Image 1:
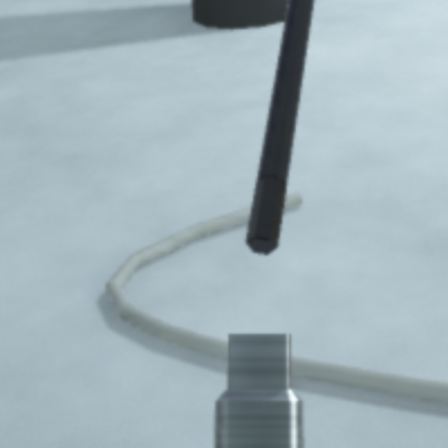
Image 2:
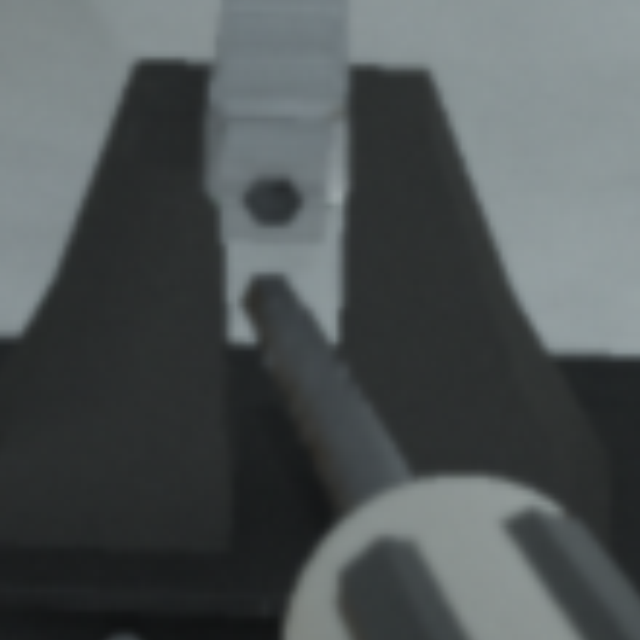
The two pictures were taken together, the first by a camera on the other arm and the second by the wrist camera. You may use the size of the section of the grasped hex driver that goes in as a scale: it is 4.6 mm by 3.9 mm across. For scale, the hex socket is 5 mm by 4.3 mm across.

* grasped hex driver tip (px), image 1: (261, 247)
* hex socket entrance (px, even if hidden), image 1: (259, 337)
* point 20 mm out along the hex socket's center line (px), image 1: (260, 185)
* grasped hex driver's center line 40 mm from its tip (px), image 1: (295, 35)
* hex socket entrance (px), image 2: (272, 201)
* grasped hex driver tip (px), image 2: (269, 299)
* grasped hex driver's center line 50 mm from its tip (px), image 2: (368, 484)
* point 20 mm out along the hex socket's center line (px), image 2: (263, 344)
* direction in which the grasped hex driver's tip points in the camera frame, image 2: [-0.12, -0.04, 0.99]
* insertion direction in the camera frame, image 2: [0.03, -0.39, 0.92]
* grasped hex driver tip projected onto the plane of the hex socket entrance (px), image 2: (274, 222)
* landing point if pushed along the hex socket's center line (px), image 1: (260, 335)

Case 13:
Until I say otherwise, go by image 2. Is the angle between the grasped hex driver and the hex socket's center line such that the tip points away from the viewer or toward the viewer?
away

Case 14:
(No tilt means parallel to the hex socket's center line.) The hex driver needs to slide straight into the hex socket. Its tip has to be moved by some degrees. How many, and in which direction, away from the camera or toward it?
21 degrees, toward the camera.

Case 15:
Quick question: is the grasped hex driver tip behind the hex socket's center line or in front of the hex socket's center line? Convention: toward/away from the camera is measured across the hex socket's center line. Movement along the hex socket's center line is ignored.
behind

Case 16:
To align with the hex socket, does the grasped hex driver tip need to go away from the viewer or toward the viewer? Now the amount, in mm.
toward, 2 mm

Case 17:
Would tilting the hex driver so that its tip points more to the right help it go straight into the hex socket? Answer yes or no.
yes

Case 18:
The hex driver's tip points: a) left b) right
a

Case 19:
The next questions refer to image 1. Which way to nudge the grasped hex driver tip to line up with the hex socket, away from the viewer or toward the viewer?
away

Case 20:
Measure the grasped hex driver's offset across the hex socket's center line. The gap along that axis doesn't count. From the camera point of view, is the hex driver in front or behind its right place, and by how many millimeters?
In front, 2 mm

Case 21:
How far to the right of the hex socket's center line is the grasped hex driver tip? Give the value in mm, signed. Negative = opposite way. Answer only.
0

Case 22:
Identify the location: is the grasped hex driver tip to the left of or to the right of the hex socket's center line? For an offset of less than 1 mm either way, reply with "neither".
neither
